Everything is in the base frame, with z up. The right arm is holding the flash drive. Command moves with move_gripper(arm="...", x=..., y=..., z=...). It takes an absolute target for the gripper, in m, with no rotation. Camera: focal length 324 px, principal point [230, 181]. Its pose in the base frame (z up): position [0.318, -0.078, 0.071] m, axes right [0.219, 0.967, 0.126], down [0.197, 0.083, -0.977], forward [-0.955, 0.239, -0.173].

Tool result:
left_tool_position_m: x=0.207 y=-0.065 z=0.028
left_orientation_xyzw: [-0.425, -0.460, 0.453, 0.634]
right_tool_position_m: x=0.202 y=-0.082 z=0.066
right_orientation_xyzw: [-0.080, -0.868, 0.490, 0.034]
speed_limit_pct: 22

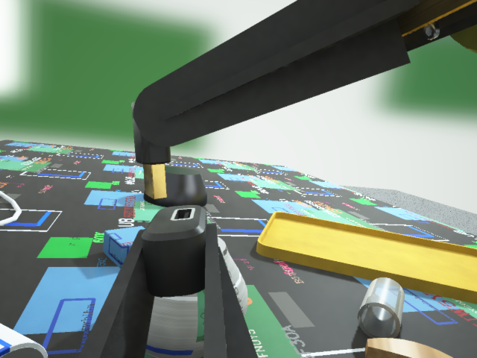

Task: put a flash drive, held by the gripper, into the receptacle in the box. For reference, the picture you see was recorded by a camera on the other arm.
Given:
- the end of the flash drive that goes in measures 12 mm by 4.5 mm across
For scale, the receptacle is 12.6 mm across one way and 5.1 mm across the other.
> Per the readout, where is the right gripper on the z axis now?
0.066
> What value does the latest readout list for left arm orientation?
[-0.425, -0.460, 0.453, 0.634]
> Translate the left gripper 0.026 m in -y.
move_gripper(arm="left", x=0.207, y=-0.091, z=0.028)
